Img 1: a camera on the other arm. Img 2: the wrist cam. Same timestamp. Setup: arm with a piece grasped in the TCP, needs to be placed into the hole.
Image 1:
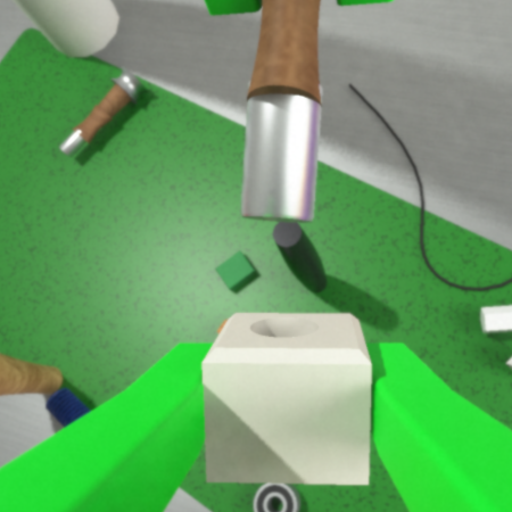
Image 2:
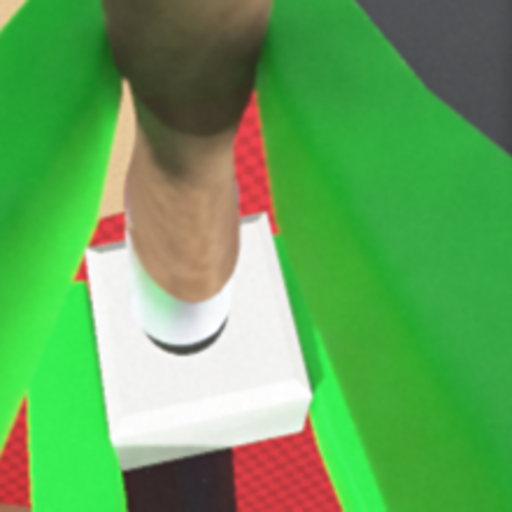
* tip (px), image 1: (276, 219)
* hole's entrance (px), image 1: (284, 326)
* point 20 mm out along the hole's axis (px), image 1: (283, 218)
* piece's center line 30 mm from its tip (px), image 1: (288, 39)
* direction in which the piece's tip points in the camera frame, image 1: [-0.07, 1.00, 0.03]
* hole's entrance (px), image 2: (183, 306)
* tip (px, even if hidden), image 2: (179, 294)
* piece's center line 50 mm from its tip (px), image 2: (185, 27)
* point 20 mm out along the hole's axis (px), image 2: (179, 256)
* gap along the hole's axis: 20.2 mm
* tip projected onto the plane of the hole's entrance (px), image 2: (183, 342)
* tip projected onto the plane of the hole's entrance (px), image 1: (277, 334)
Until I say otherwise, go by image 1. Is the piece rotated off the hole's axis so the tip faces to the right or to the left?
left
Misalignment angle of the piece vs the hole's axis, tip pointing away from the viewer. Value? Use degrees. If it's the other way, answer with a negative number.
-9
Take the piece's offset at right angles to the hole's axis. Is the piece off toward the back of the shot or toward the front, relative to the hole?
Toward the front
